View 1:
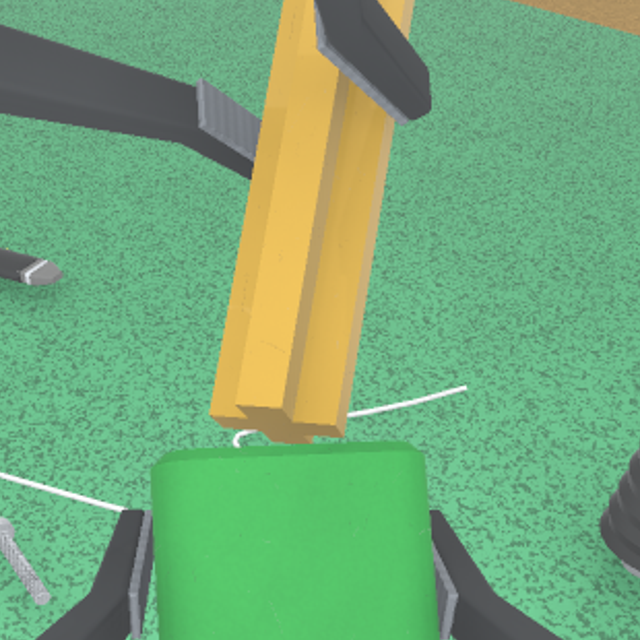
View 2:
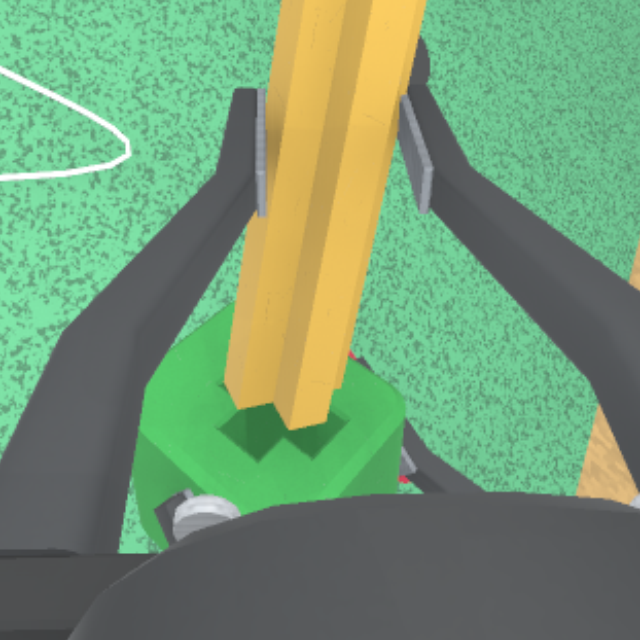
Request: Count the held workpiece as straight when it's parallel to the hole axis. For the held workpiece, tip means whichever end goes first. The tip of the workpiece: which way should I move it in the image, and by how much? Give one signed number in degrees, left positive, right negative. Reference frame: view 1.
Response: -13°

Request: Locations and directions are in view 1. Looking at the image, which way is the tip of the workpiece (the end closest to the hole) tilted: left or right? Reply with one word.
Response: left

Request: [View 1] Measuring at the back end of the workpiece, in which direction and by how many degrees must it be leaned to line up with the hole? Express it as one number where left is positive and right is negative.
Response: +13°

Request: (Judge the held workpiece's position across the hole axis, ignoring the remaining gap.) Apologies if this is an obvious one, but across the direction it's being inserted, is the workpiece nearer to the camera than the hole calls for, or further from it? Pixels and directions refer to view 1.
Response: nearer

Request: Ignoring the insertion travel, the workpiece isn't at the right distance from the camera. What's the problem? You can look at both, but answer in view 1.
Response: It's too close to the camera.

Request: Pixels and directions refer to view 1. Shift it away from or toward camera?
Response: Away

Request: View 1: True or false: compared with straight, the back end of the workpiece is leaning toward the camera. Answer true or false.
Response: false

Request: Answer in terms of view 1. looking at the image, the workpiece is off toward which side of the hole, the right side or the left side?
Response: the left side

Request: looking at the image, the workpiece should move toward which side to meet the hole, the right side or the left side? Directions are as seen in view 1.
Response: the right side
